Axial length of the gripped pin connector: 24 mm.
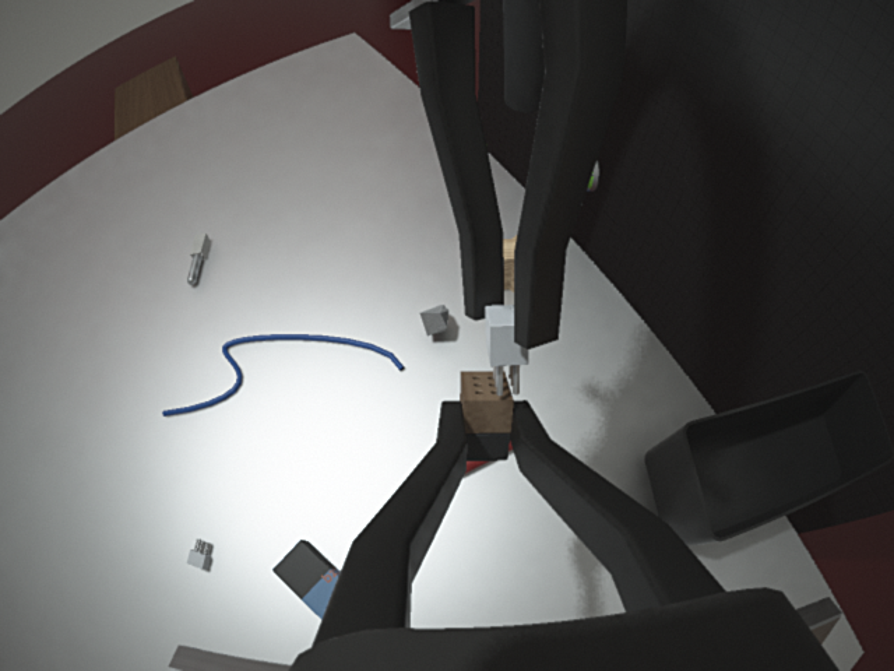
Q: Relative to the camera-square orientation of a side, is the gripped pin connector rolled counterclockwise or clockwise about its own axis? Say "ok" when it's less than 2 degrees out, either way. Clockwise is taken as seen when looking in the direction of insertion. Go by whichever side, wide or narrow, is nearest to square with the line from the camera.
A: Counterclockwise

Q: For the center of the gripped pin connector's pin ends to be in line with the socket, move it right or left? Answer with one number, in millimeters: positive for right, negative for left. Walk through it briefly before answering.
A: Tip at x=506, y=385, socket at x=485, y=384
Gap along the axis ≈ 2.6 mm
Pushed straight in, it lands at x=505, y=392
Its miss has a component of 20.2 px right
Scale that way ≈ 3.08 px/mm
Offset = 20.2 / 3.08 = 6.6 mm
=> -6.6

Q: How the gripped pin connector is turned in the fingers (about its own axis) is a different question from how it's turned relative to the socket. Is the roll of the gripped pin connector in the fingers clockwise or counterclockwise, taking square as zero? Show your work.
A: Across its tip, its midline runs from x=495, y=386 to x=516, y=385
Square in the fingers, that would run from x=497, y=388 to x=514, y=382
So it's rolled about 30° clockwise
=> Clockwise

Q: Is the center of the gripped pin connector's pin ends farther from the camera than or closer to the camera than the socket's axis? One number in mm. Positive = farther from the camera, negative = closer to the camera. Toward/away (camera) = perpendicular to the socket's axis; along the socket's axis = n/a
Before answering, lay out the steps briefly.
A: Tip at x=506, y=385, socket at x=485, y=384
Gap along the axis ≈ 2.6 mm
Pushed straight in, it lands at x=505, y=392
Its miss has a component of 6.9 px closer to the camera
Scale that way ≈ 1.46 px/mm
Offset = 6.9 / 1.46 = 4.7 mm
=> -4.7

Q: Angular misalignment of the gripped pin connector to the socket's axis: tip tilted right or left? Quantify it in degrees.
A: Right, 3 degrees

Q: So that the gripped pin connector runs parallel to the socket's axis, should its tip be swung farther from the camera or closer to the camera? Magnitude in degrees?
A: Closer, 2 degrees
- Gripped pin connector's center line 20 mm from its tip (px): x=506, y=327
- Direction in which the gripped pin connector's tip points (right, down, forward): [0.05, 0.92, 0.40]
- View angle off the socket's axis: 62 degrees
